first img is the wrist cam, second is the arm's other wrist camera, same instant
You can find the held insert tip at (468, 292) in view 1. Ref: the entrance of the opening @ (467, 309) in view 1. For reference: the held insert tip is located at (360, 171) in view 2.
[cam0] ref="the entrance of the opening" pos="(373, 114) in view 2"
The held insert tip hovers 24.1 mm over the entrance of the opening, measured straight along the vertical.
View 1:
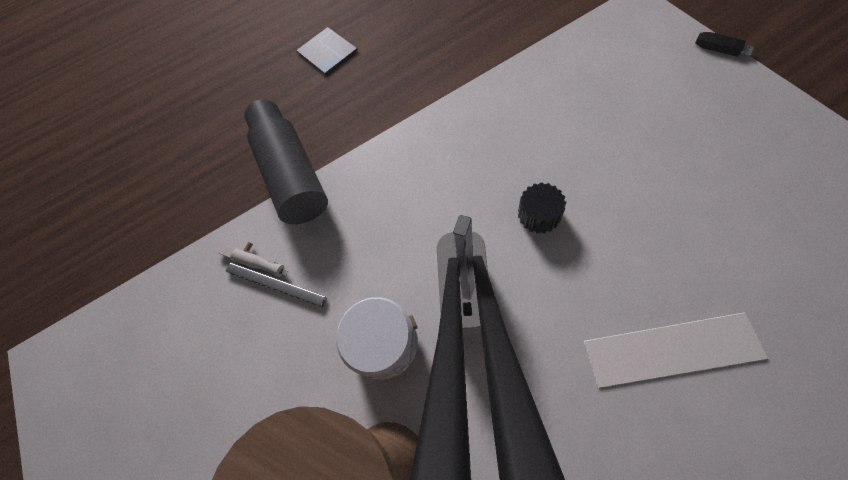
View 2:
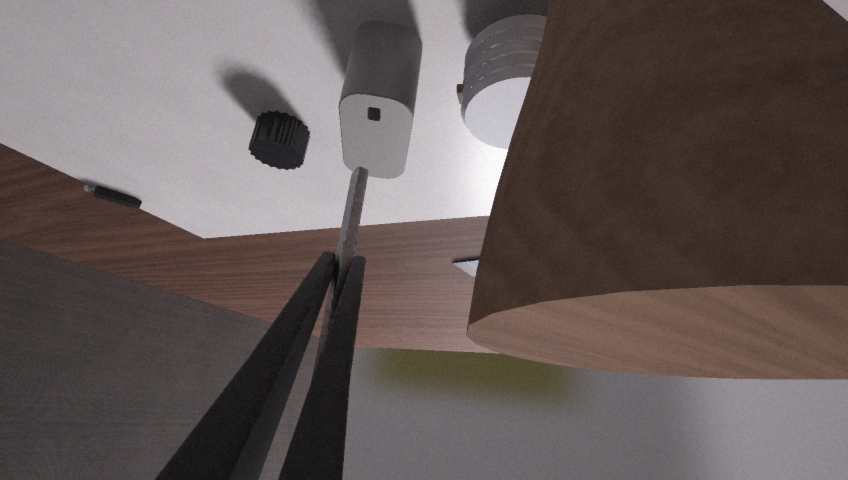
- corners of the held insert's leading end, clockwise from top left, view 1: (466, 284), (474, 287), (470, 300), (461, 297)
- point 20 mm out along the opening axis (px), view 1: (466, 299)
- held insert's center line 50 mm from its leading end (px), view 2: (334, 309)
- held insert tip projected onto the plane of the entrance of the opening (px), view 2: (370, 117)
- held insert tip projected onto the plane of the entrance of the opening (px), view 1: (469, 304)
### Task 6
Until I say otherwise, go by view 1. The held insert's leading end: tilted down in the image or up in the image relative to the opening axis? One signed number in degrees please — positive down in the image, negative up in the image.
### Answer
0
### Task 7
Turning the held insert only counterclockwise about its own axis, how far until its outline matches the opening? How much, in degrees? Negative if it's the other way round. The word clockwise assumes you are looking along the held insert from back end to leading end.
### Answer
23
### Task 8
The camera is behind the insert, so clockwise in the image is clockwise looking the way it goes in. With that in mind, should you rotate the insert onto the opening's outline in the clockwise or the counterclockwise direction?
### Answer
Rotate it in the counterclockwise direction.
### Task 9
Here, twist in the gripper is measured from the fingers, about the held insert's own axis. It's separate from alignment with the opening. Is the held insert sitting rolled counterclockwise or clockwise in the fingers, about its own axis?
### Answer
clockwise
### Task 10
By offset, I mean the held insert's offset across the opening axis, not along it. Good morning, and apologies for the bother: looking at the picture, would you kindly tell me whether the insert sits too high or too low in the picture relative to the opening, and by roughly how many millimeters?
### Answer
Too high, by 2 mm
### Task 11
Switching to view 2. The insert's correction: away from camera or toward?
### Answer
Toward the camera.
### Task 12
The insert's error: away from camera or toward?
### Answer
Away from the camera.
